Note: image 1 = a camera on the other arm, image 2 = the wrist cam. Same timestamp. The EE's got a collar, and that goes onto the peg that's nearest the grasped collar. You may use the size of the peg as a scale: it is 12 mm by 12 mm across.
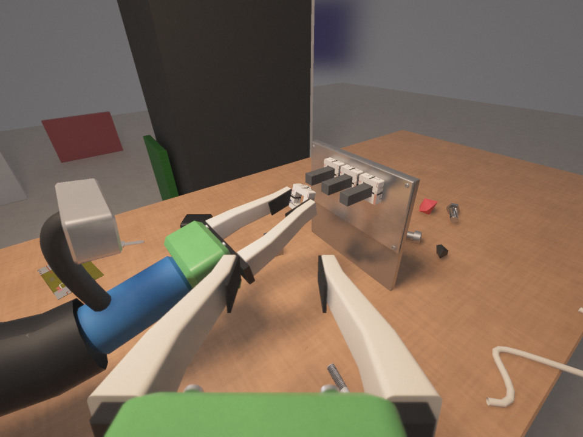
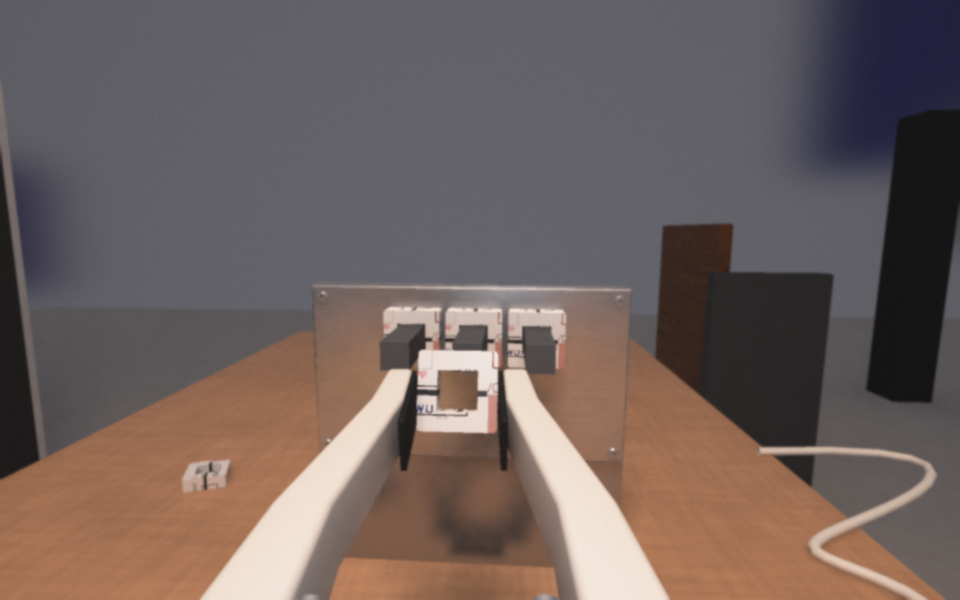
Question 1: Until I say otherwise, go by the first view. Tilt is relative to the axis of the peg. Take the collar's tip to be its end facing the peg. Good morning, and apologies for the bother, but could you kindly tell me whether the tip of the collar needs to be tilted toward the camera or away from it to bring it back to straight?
Toward

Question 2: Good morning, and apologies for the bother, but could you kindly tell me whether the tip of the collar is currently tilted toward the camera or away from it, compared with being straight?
Away

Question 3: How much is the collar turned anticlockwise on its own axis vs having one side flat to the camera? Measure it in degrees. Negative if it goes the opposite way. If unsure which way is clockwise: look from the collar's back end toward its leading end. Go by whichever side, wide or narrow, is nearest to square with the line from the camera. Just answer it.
-26
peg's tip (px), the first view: (324, 188)
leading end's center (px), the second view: (459, 389)
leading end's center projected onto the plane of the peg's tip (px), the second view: (466, 368)
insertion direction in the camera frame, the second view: [0.06, -0.14, 0.99]
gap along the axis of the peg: 27 mm
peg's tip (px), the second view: (466, 357)
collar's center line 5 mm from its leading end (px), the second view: (458, 390)
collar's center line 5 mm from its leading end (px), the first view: (301, 199)
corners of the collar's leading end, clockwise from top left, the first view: (300, 183), (316, 192), (310, 215), (295, 205)

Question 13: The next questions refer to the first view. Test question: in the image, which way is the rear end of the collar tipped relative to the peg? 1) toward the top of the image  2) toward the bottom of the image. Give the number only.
1

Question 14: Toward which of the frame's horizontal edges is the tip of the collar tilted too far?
Toward the bottom edge
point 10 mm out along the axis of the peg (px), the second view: (464, 364)
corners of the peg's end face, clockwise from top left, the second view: (452, 343), (481, 343), (481, 372), (452, 371)

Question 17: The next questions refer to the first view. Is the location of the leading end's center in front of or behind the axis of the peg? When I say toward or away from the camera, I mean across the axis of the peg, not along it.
behind

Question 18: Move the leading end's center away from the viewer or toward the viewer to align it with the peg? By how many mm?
toward, 3 mm
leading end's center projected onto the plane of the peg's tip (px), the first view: (324, 192)
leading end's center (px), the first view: (305, 199)
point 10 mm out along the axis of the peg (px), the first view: (317, 191)
